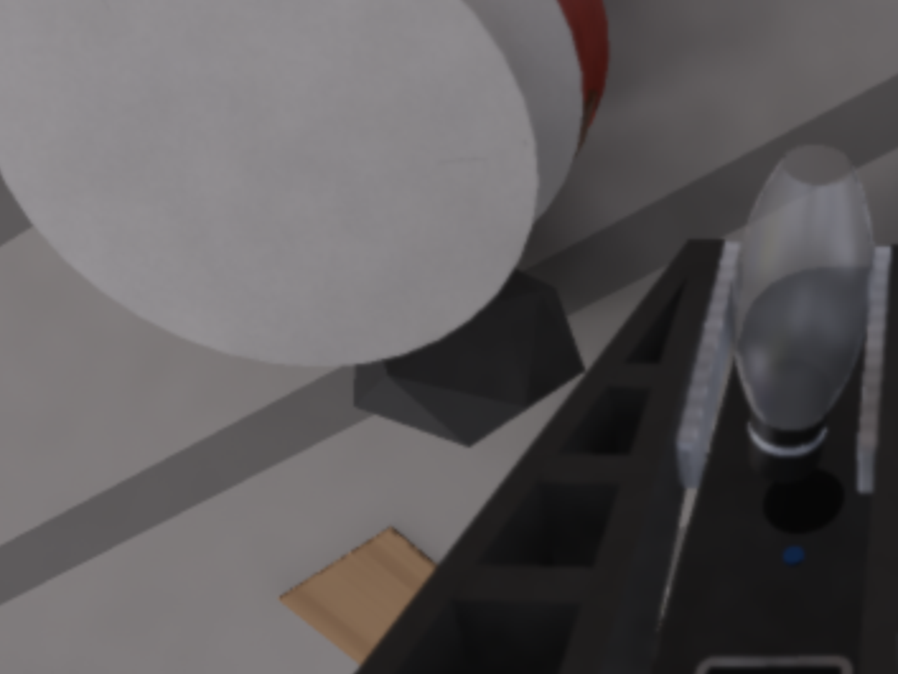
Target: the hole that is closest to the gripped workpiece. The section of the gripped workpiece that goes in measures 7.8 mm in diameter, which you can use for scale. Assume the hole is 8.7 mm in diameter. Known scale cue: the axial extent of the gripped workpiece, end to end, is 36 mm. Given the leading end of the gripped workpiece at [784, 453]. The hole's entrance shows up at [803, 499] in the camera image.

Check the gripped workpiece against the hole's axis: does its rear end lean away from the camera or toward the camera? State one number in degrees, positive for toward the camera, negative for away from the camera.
3

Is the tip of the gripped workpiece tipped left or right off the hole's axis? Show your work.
Tip at [784, 453]
30 mm back along its center line: [811, 214]
If it were straight, that would be at [751, 210]
The difference has a component of 58.7 px right
At about 10.68 px/mm, that's 58.7 / 10.68 = 5.5 mm
Its rear end leans asin(5.5 / 30) = 11° that way, so its tip points left
Answer: Left

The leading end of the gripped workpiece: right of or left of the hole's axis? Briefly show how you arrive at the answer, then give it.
Tip at [784, 453], hole at [803, 499]
Gap along the axis ≈ 6.4 mm
Pushed straight in, it lands at [790, 500]
Its miss has a component of 13.7 px left
Scale that way ≈ 9.62 px/mm
Offset = 13.7 / 9.62 = 1.4 mm
Answer: Left

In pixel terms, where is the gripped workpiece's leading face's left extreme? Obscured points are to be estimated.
[746, 456]

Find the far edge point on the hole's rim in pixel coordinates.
[799, 468]

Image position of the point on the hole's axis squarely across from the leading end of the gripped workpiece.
[797, 453]
